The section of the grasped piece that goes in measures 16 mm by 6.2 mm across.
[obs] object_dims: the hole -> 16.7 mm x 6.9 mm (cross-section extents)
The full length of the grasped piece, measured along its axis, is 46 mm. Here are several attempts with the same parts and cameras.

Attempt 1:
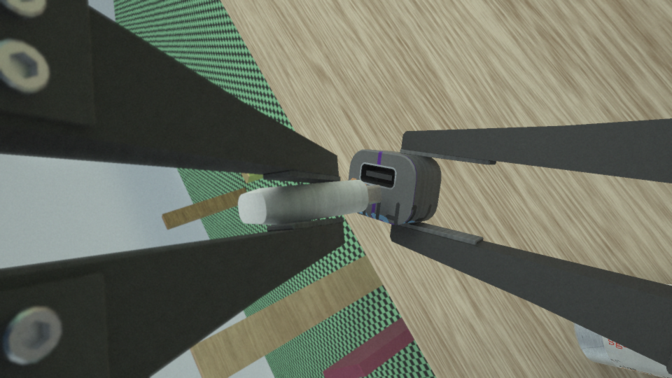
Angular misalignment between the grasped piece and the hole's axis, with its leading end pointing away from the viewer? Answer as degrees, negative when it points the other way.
0
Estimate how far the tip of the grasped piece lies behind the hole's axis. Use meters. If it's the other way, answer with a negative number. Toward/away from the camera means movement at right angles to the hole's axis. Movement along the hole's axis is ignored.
-0.0009
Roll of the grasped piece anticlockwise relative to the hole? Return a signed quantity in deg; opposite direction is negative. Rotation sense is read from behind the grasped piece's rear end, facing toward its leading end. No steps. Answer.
+13
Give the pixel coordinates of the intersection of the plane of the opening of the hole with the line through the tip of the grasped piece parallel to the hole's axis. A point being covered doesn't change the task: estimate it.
(379, 193)
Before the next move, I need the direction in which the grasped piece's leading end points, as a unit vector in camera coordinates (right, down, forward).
[0.74, -0.08, 0.67]

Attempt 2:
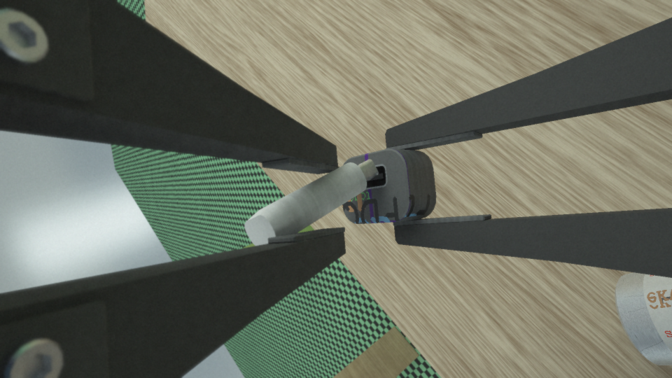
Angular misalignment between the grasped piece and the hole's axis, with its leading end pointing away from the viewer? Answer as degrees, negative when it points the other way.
+2
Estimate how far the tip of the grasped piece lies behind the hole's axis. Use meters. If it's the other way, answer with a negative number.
+0.0002
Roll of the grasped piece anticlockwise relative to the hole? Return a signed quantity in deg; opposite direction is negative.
+11
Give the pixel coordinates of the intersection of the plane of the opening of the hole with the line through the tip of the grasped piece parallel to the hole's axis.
(367, 173)
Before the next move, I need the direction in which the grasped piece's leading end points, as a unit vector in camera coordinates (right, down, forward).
[0.66, -0.39, 0.64]
